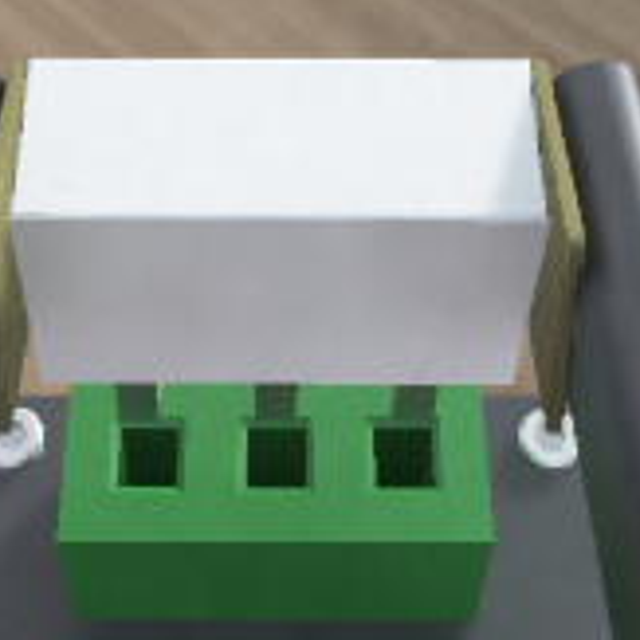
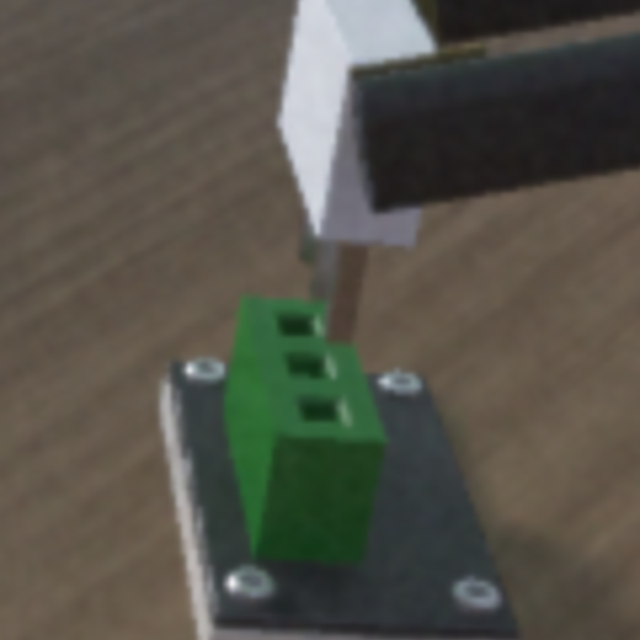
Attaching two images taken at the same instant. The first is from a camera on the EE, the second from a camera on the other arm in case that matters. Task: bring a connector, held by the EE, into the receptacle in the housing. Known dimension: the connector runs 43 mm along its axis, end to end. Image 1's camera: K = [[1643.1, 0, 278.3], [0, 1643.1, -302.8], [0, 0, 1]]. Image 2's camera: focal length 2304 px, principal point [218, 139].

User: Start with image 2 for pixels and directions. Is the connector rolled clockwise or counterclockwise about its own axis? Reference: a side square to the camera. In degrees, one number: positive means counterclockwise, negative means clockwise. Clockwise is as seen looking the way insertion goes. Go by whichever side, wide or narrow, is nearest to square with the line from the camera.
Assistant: 13
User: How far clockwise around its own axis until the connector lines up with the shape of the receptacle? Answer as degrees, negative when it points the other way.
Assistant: 0
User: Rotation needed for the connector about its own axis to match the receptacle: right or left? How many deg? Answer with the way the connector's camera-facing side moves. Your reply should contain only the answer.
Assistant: 0°
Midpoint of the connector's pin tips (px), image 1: [276, 402]
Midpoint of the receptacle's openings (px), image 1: [275, 454]
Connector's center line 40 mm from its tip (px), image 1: [279, 159]
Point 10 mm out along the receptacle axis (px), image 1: [276, 407]
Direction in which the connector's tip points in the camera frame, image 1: [-0.01, 0.73, 0.68]
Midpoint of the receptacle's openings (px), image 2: [310, 365]
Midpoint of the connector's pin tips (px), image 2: [323, 296]
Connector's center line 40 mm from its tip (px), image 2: [369, 36]
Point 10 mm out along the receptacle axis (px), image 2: [320, 304]
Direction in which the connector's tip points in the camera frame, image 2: [-0.14, 0.91, 0.40]
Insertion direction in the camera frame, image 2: [-0.14, 0.91, 0.40]
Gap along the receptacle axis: 11.3 mm
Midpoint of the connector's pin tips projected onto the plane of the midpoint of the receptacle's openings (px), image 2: [311, 365]
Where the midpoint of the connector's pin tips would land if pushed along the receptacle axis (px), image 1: [275, 455]
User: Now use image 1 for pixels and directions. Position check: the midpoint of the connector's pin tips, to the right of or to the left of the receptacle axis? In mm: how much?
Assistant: 0.0 mm
